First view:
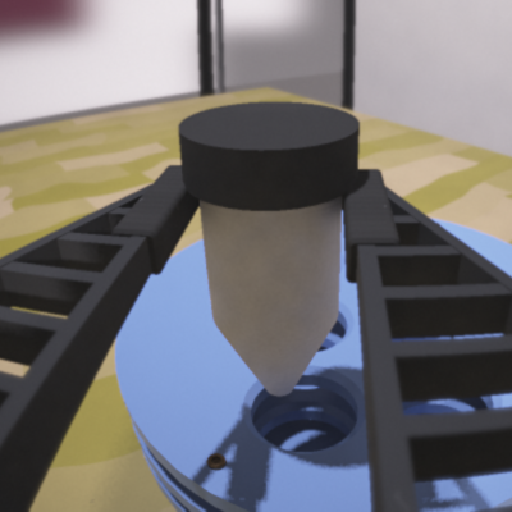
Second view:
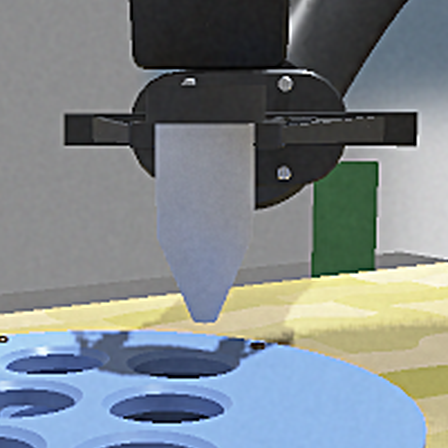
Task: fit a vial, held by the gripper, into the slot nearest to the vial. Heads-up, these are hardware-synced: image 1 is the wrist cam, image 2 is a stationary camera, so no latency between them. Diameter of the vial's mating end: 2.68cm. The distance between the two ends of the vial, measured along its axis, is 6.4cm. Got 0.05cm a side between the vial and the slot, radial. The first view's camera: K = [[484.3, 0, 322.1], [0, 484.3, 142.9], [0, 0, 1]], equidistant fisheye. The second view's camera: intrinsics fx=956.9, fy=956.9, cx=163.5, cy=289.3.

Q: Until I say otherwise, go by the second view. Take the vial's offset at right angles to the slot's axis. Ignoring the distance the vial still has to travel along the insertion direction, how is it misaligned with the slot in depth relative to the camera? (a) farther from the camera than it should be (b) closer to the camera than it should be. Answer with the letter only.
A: a
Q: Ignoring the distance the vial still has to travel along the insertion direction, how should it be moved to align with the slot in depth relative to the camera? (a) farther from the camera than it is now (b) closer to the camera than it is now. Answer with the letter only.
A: b
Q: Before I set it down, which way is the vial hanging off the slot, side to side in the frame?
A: Right
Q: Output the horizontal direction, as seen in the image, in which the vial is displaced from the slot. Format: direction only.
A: right
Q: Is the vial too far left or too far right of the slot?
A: right
